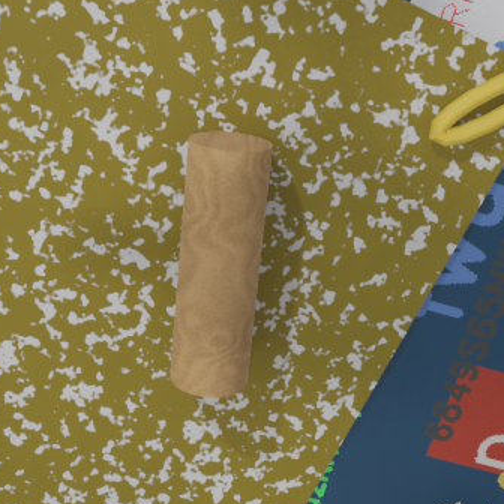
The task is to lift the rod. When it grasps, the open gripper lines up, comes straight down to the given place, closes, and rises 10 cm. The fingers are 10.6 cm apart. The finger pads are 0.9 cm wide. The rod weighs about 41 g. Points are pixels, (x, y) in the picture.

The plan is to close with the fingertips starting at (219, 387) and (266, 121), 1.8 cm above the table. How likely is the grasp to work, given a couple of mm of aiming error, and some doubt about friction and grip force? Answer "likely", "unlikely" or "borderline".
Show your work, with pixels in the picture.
Way in: clear.
The fingers overlap it by 1.2 cm from their tips.
Width at the pads: 9.4 cm
Once gripped, the pads press on it head-on.
Weight: about 41 g
Center of mass: (219, 264), 0.8 cm horizontally from the middle of where it's gripped
The pads can hold that.
Answer: likely
